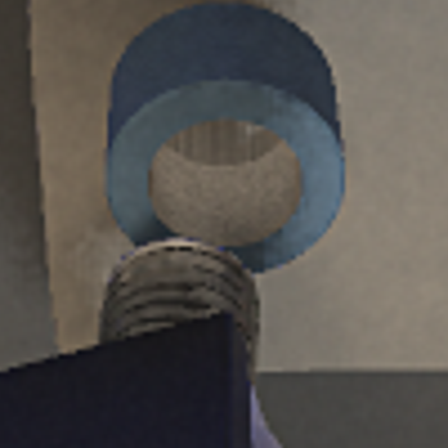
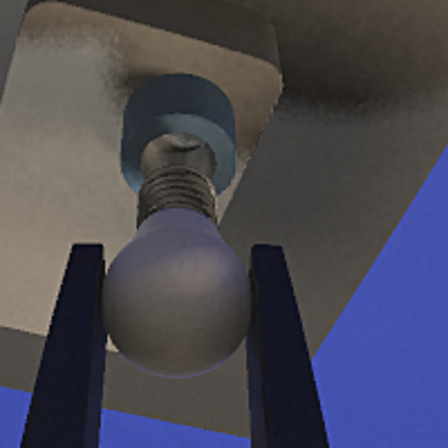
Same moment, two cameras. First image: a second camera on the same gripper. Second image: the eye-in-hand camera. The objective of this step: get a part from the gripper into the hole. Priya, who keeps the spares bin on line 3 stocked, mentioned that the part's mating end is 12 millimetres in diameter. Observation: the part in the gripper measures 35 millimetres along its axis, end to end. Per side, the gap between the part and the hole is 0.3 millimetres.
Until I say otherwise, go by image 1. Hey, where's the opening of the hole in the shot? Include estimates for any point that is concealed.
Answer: (225, 184)
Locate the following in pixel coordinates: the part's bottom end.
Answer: (182, 295)
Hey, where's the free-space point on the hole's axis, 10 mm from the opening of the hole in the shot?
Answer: (227, 258)
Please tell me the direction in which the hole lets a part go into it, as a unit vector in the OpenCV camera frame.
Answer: [0.00, -0.73, 0.69]
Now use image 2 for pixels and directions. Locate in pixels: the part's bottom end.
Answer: (177, 195)
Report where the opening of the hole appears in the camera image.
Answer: (178, 164)
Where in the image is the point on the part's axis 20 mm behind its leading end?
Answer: (176, 278)
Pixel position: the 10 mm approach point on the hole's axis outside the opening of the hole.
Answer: (178, 202)
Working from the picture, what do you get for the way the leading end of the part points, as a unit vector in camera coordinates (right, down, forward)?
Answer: [0.00, -0.68, 0.74]
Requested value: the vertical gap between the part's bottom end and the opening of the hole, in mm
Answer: 13.0
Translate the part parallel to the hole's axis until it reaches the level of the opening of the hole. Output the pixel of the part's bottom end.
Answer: (178, 145)
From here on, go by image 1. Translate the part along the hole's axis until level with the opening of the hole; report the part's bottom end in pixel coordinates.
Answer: (182, 198)
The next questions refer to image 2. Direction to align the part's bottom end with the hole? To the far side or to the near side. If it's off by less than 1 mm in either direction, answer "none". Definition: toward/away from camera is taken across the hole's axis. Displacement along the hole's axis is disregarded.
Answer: far side
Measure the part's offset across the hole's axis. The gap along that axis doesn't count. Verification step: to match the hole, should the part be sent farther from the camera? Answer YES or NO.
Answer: YES
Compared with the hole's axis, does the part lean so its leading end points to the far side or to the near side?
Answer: far side
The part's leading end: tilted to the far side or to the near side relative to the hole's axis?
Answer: far side
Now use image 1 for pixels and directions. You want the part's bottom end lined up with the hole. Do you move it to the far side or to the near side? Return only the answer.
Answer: near side
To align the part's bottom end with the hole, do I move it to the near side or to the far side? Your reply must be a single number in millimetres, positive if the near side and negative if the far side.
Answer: +1.2
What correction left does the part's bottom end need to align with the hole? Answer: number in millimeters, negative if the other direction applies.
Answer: -3.4
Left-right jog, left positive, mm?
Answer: -3.4 mm
